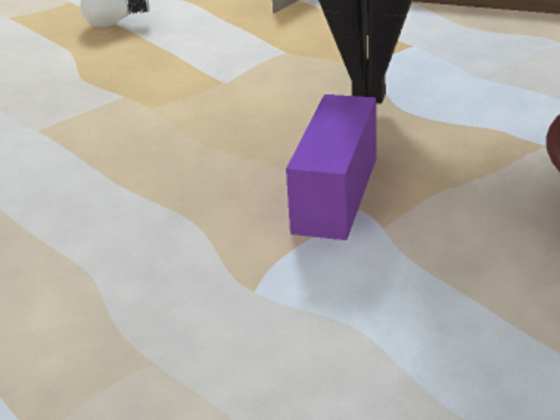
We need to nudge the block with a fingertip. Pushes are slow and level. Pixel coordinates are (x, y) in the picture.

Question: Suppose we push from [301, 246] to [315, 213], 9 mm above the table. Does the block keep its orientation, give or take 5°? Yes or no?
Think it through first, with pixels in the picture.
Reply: In the picture, it goes mostly up.
The center of mass is at [335, 163]. Projected to the push's height, it's at [335, 177].
The push's line passes through the center of mass.
Pushing up, through the center of mass, slides it with almost no turn.
Answer: Yes
